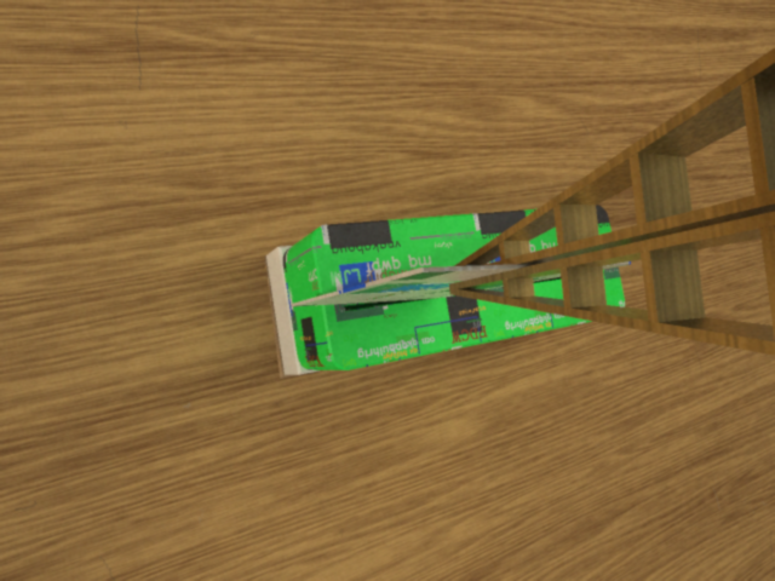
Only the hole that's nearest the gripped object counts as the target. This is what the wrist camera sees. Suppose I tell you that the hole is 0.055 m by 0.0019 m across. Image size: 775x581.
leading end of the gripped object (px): [368, 300]
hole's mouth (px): [415, 298]
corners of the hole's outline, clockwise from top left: [345, 305], [477, 286], [478, 291], [346, 311]
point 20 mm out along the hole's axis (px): [445, 290]
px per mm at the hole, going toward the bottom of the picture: 2.8
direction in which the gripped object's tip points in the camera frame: [-0.43, 0.10, 0.90]
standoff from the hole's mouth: 1 mm
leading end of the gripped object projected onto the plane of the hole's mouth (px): [366, 301]

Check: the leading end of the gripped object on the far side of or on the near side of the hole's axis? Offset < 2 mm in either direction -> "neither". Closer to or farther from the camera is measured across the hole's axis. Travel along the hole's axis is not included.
near side

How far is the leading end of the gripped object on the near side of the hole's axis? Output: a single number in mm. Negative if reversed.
19

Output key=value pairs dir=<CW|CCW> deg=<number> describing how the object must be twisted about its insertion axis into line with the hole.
dir=CCW deg=4

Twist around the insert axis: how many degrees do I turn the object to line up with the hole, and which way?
4°, counterclockwise

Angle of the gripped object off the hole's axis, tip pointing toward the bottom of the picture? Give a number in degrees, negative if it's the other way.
-2

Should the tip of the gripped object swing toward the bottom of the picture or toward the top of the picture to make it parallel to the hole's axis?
down
